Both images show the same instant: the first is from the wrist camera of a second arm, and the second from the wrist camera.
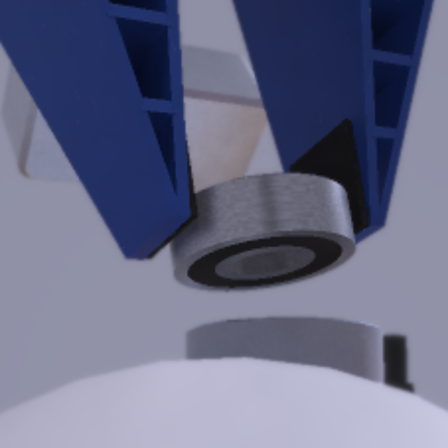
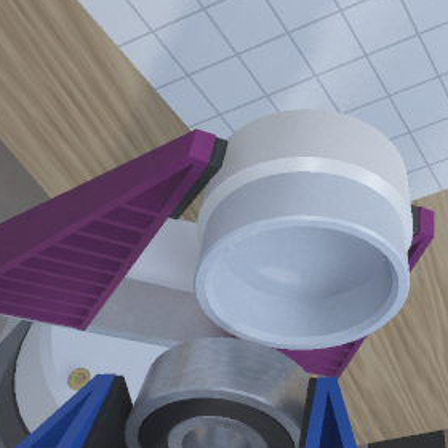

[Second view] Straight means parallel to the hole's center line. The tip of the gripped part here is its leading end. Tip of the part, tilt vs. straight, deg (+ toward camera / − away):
-7°
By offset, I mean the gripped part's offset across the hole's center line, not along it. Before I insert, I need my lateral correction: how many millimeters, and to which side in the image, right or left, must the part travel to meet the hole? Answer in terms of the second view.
9 mm, right
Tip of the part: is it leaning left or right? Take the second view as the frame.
Right.
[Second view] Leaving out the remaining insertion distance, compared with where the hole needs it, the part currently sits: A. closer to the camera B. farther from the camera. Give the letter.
B
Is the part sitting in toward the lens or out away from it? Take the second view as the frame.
out
